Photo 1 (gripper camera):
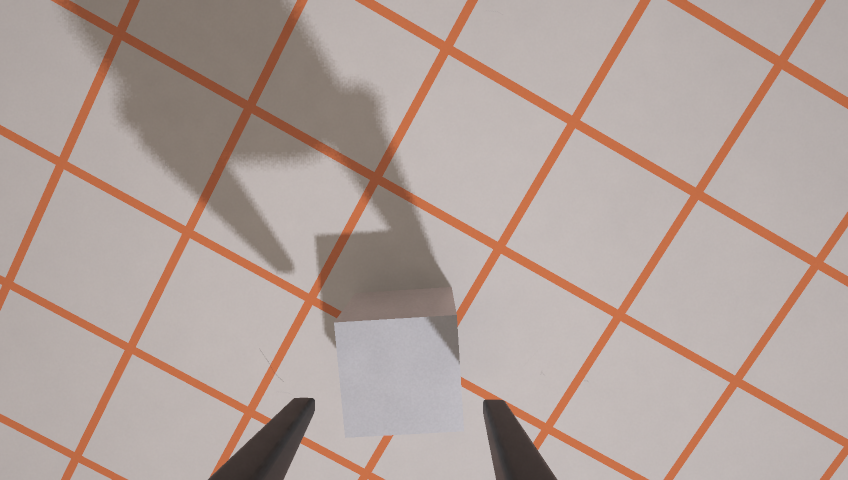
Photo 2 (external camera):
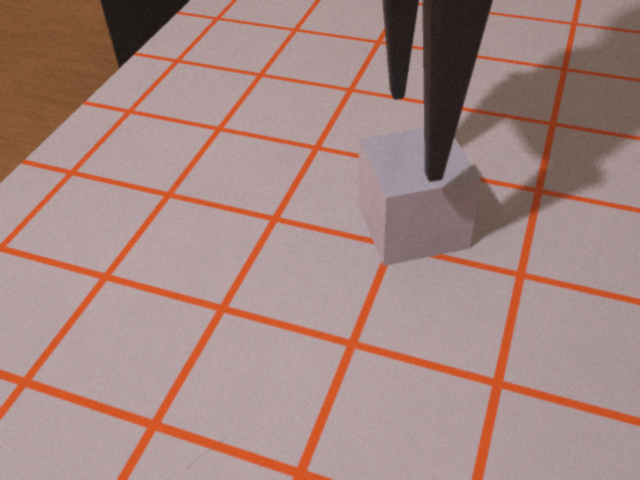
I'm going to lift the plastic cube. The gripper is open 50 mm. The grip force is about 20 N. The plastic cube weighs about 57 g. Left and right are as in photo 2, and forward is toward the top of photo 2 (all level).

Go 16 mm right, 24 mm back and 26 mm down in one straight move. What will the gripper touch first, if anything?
The plastic cube
